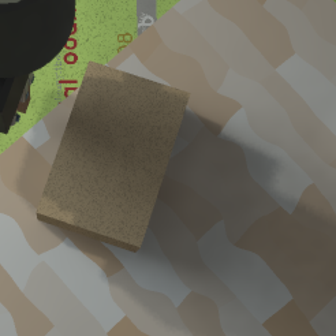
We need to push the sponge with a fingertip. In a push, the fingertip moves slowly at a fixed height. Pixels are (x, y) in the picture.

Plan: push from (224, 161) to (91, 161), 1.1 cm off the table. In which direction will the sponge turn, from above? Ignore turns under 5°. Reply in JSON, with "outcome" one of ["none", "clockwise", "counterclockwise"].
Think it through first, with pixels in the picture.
In the picture, it goes mostly left.
The center of mass is at (112, 157).
The push's line passes through the center of mass.
Pushing left, through the center of mass, slides it with almost no turn.
Answer: {"outcome": "none"}
